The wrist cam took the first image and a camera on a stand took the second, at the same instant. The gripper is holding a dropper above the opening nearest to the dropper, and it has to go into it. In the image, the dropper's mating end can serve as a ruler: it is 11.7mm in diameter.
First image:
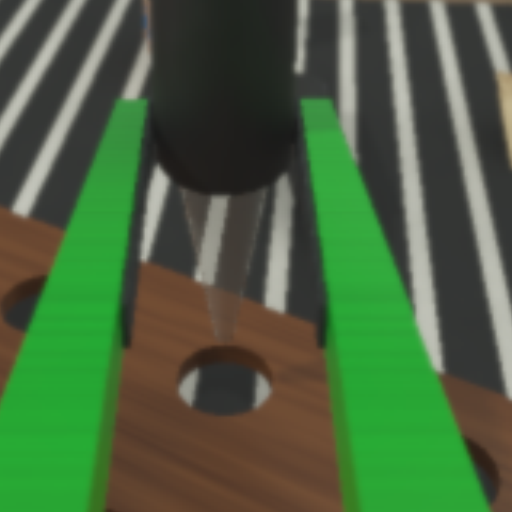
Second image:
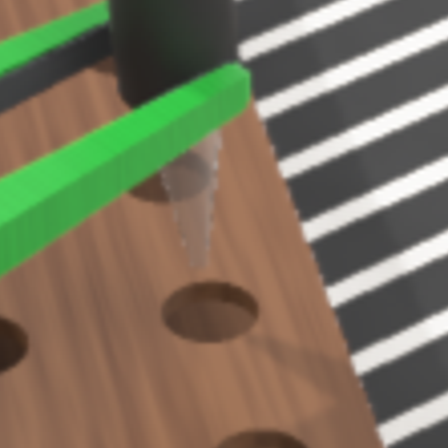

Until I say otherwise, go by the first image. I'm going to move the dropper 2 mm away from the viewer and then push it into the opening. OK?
Not yet. Swing the dropper's back end 4.7° away from the viewer, pivoting on its bottom. Then make that move, and slide it straight in.
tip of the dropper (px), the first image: [224, 336]
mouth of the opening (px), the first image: [224, 378]
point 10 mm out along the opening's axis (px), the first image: [224, 324]
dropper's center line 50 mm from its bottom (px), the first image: [223, 11]
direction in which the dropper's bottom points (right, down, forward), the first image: [0.00, 0.85, 0.53]
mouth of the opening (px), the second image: [210, 311]
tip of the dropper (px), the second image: [198, 262]
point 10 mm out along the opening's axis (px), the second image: [209, 254]
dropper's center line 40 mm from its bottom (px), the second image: [173, 24]
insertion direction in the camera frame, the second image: [0.03, 0.71, 0.70]
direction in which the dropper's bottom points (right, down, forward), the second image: [0.09, 0.67, 0.74]
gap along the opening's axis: 9 mm
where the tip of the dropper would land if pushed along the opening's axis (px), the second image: [200, 317]
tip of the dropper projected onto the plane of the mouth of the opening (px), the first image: [224, 388]

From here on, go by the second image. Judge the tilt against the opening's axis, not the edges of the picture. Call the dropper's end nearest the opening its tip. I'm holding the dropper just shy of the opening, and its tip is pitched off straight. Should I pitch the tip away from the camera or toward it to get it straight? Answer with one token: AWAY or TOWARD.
TOWARD

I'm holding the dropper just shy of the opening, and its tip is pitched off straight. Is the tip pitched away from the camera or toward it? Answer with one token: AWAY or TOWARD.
AWAY
